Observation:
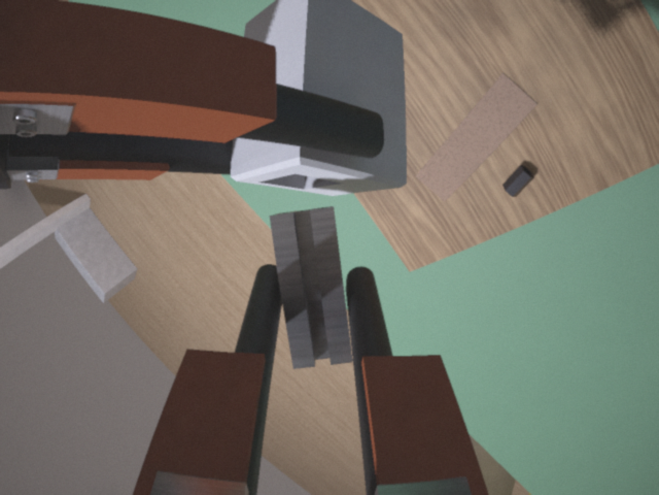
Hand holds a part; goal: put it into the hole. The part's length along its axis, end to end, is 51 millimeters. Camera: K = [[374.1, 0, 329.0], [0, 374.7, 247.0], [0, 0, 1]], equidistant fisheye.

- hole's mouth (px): [300, 182]
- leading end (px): [303, 210]
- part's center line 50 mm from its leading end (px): [322, 351]
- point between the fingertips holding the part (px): [315, 281]
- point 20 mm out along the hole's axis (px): [298, 240]
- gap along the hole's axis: 10.1 mm
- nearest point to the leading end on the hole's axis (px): [299, 211]
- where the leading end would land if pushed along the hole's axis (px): [304, 180]
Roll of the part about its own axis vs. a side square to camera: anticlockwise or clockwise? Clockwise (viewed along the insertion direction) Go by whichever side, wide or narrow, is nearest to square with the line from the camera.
anticlockwise
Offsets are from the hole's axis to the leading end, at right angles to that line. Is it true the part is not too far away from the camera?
Yes
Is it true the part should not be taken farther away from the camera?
No
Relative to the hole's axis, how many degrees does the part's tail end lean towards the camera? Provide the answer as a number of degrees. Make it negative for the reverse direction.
-7
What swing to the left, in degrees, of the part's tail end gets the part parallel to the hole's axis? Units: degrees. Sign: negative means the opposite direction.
9
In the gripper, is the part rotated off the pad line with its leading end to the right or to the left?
left
